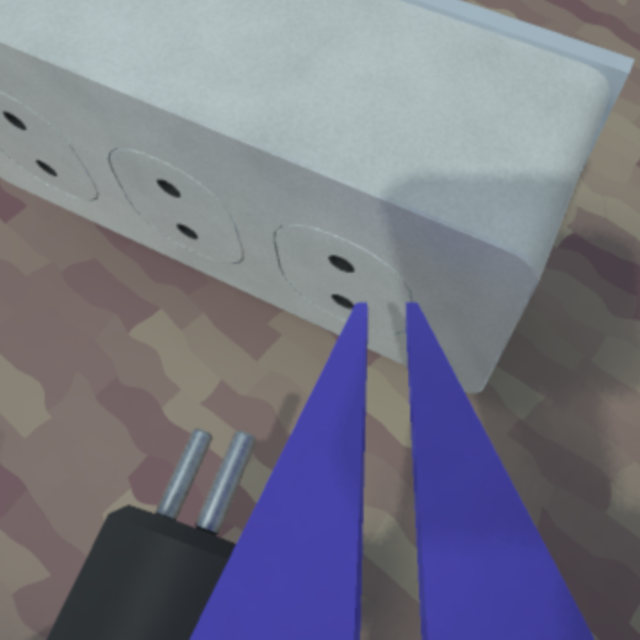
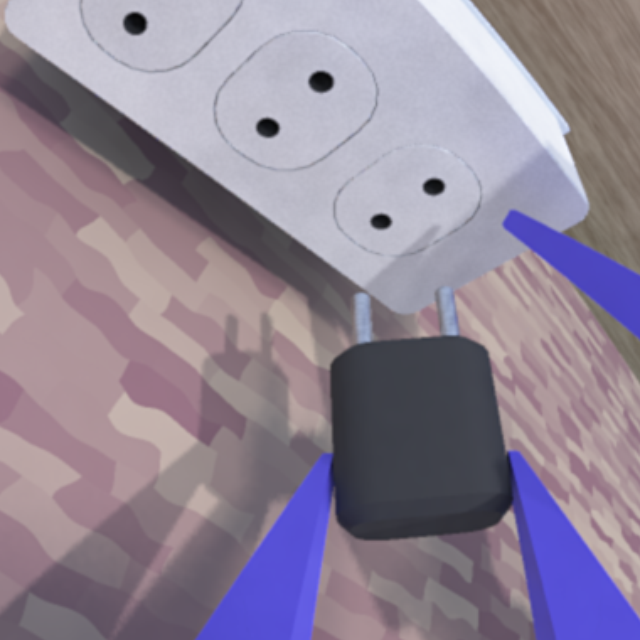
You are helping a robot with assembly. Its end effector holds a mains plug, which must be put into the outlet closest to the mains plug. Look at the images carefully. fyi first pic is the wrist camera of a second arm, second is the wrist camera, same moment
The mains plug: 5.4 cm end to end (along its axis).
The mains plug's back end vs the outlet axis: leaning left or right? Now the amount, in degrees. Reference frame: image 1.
7 degrees right
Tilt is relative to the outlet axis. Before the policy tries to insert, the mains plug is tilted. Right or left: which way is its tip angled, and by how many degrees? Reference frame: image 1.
Left, 7 degrees
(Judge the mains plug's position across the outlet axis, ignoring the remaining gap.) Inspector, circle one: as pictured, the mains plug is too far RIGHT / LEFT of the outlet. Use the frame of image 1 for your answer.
Left
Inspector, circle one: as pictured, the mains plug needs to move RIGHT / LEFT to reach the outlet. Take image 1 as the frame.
Right
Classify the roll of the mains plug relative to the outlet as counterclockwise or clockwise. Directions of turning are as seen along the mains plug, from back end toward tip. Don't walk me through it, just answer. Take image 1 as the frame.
Clockwise
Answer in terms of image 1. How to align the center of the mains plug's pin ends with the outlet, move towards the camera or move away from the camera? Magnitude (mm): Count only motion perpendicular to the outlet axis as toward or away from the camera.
1 mm away
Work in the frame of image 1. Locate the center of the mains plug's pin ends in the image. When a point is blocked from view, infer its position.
(224, 432)
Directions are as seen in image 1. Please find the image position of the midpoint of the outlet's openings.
(342, 284)
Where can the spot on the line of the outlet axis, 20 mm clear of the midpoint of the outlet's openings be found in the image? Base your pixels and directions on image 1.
(298, 362)
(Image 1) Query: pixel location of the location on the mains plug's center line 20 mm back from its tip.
(176, 542)
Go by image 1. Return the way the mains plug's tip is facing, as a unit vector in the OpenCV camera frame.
[0.31, -0.81, 0.49]
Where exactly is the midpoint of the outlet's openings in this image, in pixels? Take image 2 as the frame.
(406, 204)
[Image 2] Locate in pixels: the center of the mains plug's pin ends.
(402, 293)
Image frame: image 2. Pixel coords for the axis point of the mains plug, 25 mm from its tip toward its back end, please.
(412, 391)
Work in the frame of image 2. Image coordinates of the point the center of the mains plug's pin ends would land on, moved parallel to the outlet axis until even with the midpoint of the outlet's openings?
(399, 189)
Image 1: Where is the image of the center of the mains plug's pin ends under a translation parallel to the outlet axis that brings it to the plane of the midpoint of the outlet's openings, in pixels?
(319, 270)
